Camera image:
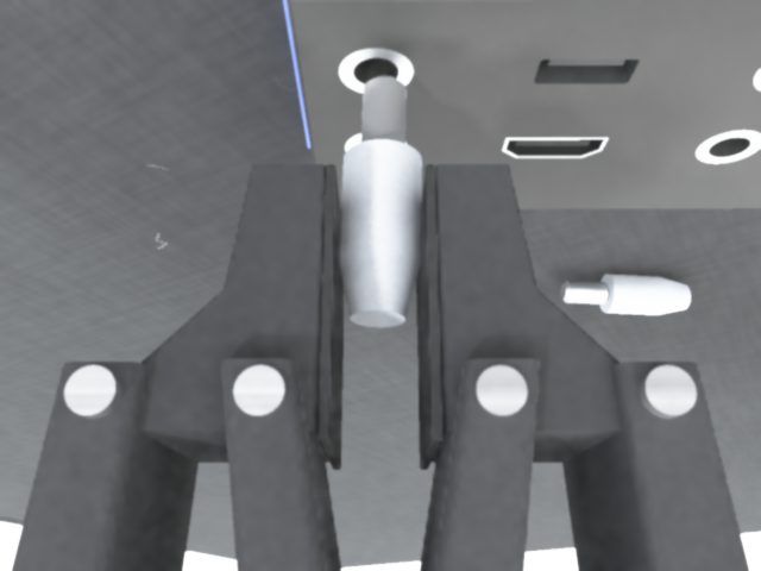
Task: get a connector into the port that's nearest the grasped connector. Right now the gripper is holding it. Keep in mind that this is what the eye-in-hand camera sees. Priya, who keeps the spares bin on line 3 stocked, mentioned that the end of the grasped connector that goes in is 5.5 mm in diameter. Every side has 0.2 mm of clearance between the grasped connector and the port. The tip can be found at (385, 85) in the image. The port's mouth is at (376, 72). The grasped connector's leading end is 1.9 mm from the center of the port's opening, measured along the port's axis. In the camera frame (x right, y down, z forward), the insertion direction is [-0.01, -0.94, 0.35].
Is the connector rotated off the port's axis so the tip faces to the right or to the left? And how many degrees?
1.9° right

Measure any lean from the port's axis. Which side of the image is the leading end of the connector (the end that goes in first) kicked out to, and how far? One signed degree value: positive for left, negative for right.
-1.9°

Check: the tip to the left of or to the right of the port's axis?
Right

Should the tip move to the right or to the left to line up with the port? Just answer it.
Left

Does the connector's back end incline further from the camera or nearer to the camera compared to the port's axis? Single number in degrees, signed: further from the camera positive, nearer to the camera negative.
-0.1
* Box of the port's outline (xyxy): [353, 57, 399, 86]
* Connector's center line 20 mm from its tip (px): (380, 227)
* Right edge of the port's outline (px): (399, 72)
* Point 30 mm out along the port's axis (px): (376, 292)
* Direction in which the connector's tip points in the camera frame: [0.03, -0.94, 0.35]
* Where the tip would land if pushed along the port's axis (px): (384, 72)
